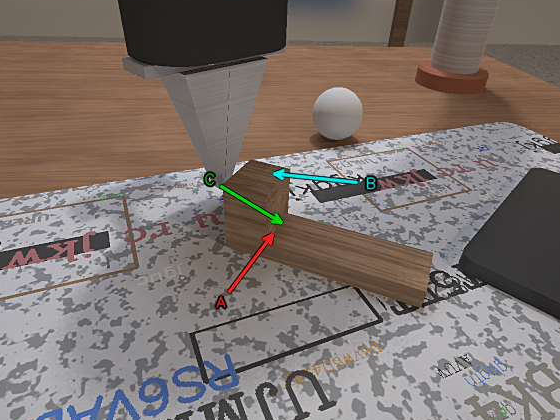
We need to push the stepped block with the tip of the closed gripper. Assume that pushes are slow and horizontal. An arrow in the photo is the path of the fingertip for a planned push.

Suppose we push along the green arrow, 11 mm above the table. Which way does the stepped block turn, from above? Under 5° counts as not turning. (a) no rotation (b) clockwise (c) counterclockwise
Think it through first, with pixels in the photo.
The push goes from (221, 186) to (281, 222).
In the photo, it goes mostly right.
The center of mass is at (300, 230).
The push's line passes through the center of mass.
Pushing right, through the center of mass, slides it with almost no turn.
Answer: a
